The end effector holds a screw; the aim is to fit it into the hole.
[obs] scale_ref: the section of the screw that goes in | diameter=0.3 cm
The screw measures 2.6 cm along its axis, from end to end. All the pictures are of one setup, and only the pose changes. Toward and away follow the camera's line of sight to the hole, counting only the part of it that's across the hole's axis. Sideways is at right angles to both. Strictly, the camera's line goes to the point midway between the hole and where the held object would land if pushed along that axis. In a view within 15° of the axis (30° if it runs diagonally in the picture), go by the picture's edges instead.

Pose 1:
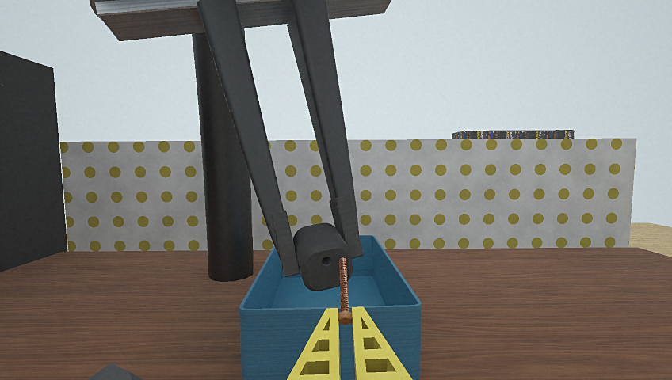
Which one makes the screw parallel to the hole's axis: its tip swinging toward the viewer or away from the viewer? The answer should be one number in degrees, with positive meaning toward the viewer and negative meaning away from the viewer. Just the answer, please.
-14.8
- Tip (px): [342, 259]

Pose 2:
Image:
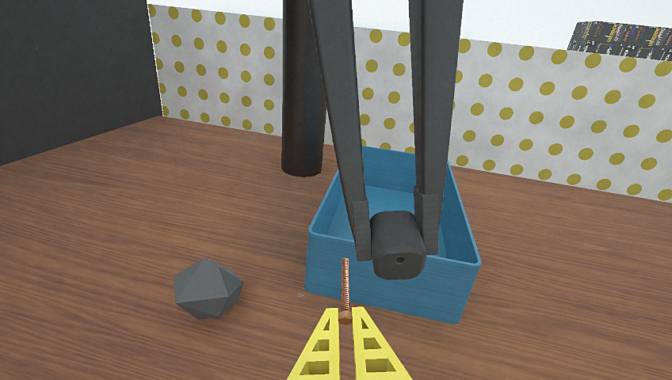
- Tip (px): [345, 259]

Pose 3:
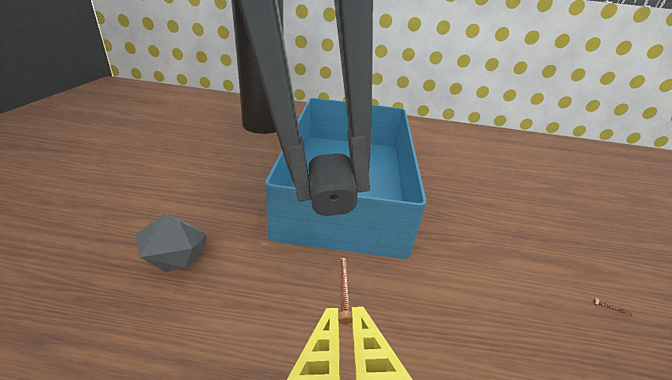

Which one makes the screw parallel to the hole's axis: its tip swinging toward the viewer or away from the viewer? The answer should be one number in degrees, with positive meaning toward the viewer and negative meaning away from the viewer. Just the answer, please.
7.8
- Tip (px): [342, 259]

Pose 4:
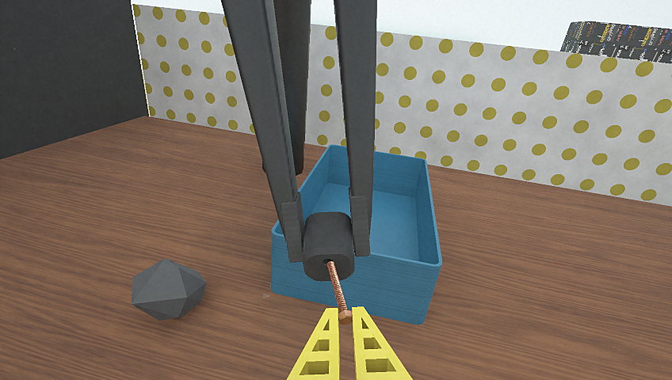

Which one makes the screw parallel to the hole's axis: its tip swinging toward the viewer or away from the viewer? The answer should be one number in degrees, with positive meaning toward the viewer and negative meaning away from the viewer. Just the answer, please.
3.8
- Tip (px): [330, 263]

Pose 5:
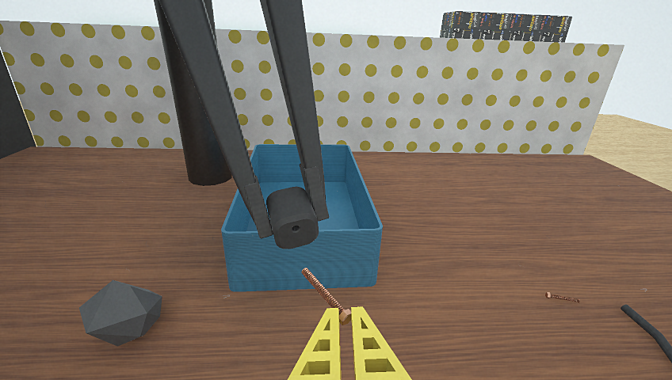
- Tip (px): [304, 270]

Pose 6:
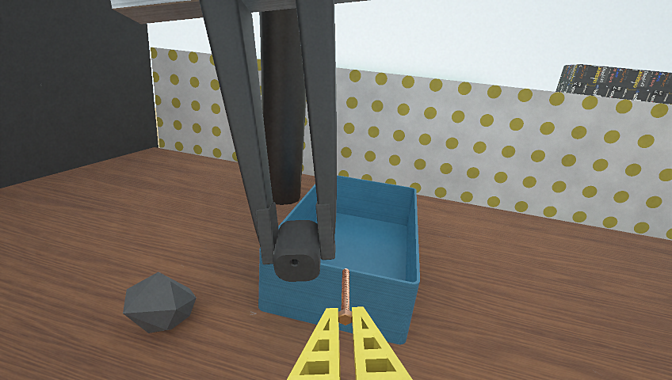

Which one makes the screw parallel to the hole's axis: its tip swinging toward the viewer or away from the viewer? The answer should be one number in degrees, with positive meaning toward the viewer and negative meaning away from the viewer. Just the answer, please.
8.7
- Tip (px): [345, 271]

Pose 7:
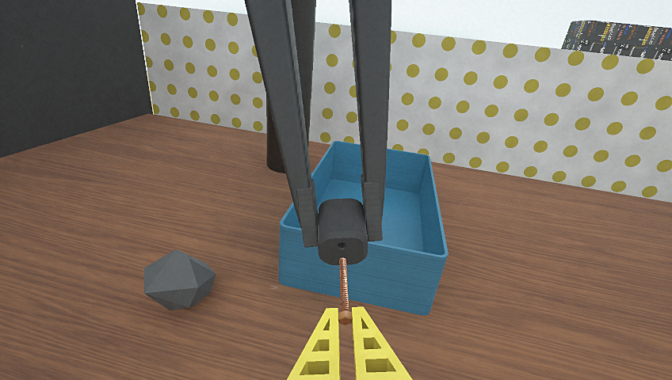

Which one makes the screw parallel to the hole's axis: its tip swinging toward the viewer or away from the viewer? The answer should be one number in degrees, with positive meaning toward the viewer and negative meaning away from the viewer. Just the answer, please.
0.0
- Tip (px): [342, 259]

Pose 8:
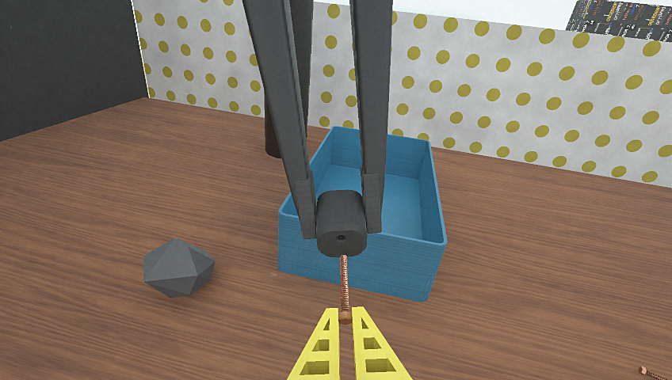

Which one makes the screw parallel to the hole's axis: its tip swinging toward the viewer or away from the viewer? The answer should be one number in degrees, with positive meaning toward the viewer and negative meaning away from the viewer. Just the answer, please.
-1.6
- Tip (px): [343, 256]
